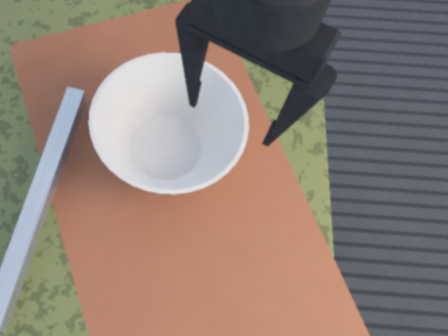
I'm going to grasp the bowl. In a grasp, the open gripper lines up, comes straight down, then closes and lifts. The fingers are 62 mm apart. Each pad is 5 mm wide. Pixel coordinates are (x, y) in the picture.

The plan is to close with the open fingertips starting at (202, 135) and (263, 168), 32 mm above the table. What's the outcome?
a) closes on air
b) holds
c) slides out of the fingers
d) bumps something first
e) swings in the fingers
e
